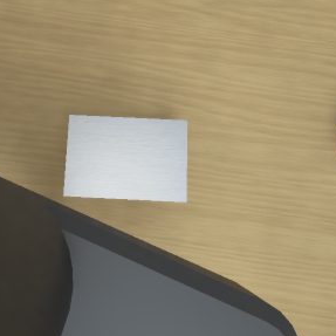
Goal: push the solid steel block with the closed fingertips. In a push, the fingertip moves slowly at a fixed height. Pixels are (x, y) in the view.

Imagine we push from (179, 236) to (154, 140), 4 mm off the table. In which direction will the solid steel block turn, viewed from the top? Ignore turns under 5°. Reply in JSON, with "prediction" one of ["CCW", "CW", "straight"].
{"prediction": "CCW"}
